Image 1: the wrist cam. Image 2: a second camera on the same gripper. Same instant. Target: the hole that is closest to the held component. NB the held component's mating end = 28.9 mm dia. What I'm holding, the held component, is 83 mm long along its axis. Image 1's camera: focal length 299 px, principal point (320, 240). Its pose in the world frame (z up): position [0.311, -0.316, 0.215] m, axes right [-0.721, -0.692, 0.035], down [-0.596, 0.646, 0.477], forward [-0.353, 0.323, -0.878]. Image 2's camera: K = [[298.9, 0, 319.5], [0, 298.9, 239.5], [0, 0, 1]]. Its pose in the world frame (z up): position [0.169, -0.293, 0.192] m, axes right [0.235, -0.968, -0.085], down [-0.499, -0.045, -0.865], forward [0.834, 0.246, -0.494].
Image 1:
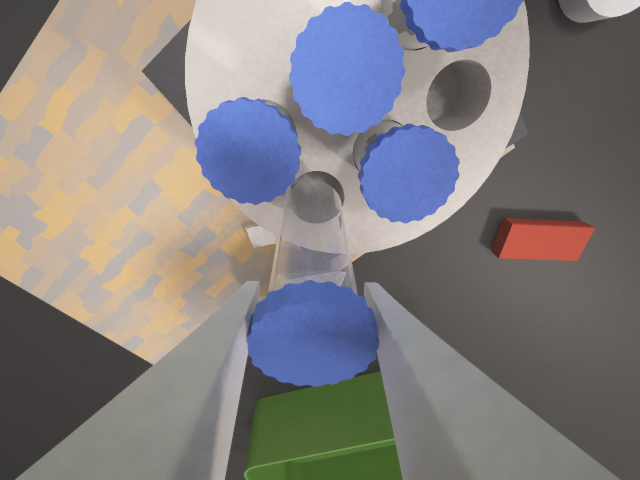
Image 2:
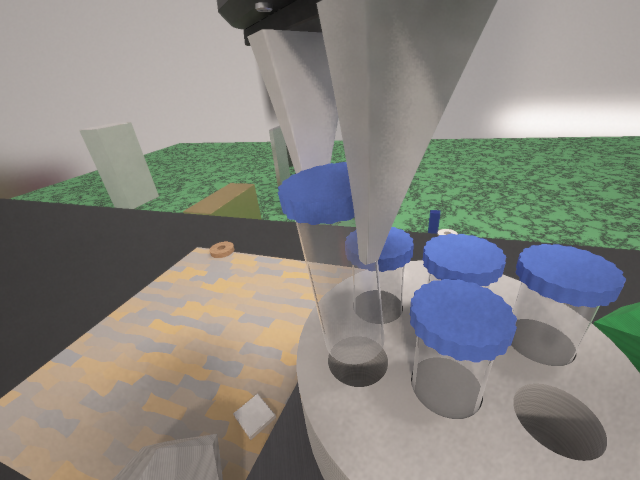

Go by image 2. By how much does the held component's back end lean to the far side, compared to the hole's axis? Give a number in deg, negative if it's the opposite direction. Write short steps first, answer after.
Tip at (354, 339)
50 mm back along its center line: (341, 257)
If it were straight, that would be at (351, 253)
The difference has a component of 2.8 px to the near side
At about 1.34 px/mm, that's 2.8 / 1.34 = 2.1 mm
Its back end leans asin(2.1 / 50) = 2° that way, so its tip points to the far side
=> -2
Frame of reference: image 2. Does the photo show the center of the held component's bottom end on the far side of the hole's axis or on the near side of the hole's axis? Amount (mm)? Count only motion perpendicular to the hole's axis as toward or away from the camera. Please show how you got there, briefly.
Image 2: tip at (354, 339), hole at (357, 359)
Image 1: tip at (312, 206), hole at (316, 198)
Let g be the gap along the axis, d the offset away from image 2's camera, and s the offset to the right in image 2
s ≈ -1.1 mm
In image 2 it looks 9.1 mm out along the axis: 0.62 g + 0.78 d = 9.1
In image 1 it looks 3.9 mm out along the axis: 0.35 g - 0.58 d - 0.74 s = 3.9
Solving: g = 12.1 mm, d = 2.0 mm
=> Far side, 2.0 mm
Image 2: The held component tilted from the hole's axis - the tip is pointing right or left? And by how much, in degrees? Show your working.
Tip at (354, 339)
50 mm back along its center line: (341, 257)
If it were straight, that would be at (351, 253)
The difference has a component of 10.1 px left
At about 2.47 px/mm, that's 10.1 / 2.47 = 4.1 mm
Its back end leans asin(4.1 / 50) = 5° that way, so its tip points right
=> Right, 5°
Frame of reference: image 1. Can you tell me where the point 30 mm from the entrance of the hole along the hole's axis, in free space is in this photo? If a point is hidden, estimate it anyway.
(318, 222)
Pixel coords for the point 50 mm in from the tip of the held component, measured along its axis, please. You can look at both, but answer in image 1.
(312, 270)
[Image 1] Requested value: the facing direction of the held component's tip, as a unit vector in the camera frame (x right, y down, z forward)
[-0.02, -0.56, 0.83]
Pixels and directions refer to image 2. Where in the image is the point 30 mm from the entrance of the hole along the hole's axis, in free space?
(356, 315)
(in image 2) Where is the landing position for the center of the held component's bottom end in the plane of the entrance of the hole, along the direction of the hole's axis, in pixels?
(355, 356)
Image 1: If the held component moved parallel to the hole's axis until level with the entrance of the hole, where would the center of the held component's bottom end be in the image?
(312, 198)
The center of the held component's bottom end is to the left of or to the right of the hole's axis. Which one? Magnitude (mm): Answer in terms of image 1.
Left, 2.3 mm
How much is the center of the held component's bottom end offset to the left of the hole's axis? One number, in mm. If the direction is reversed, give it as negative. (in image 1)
2.3
